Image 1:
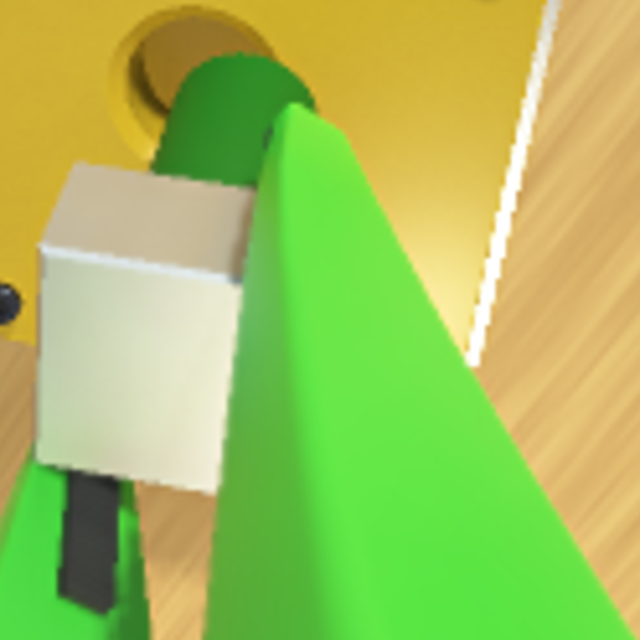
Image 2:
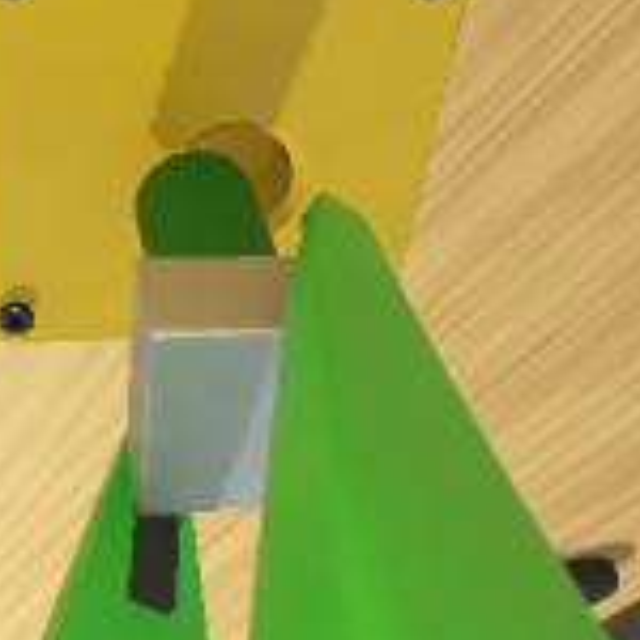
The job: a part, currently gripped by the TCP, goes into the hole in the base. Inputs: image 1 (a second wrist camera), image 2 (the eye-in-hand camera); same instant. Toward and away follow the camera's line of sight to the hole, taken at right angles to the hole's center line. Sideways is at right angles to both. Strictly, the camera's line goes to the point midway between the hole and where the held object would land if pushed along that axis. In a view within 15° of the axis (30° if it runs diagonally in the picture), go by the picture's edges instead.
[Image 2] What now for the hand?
Swing the part's back end 7° away from the camera, pivoting on its leading end. Move the part 5.7 mm right and 2.1 mm away from the camera. Then slide it straight in.
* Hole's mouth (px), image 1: (195, 94)
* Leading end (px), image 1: (244, 119)
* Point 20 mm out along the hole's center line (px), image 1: (160, 167)
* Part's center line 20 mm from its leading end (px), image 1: (216, 220)
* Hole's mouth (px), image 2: (235, 187)
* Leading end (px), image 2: (195, 205)
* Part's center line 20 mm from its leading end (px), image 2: (219, 289)
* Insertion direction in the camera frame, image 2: [-0.16, -0.69, 0.71]
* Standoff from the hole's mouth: 4.1 mm
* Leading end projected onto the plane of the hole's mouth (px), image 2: (190, 186)
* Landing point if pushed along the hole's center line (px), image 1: (250, 105)
